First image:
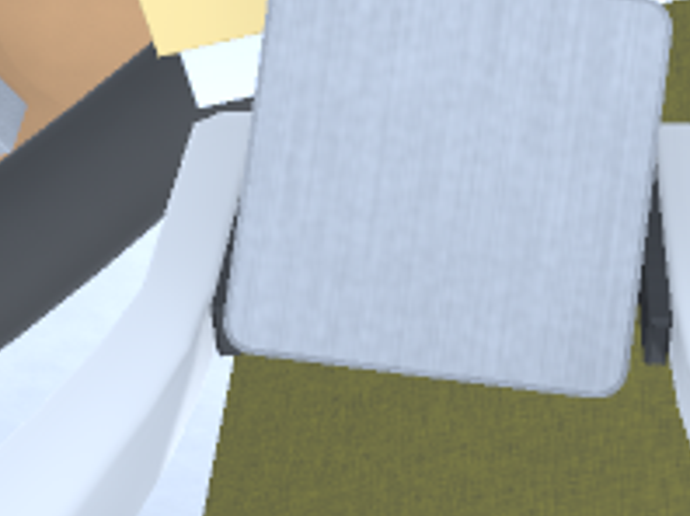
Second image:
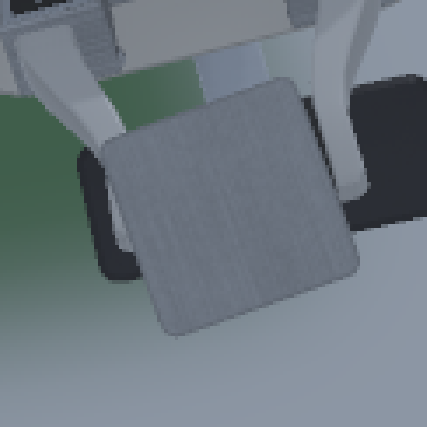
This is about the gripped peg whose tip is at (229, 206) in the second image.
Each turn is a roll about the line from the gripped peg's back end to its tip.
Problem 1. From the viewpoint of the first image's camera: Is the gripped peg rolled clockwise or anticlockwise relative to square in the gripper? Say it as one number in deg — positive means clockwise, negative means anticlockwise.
+6

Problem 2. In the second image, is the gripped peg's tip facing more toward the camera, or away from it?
toward

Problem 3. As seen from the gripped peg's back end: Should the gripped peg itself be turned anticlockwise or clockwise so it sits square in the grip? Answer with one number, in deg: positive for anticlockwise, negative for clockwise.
+6

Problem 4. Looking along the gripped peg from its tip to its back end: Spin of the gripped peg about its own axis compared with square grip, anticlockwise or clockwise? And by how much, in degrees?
anticlockwise, 6 degrees
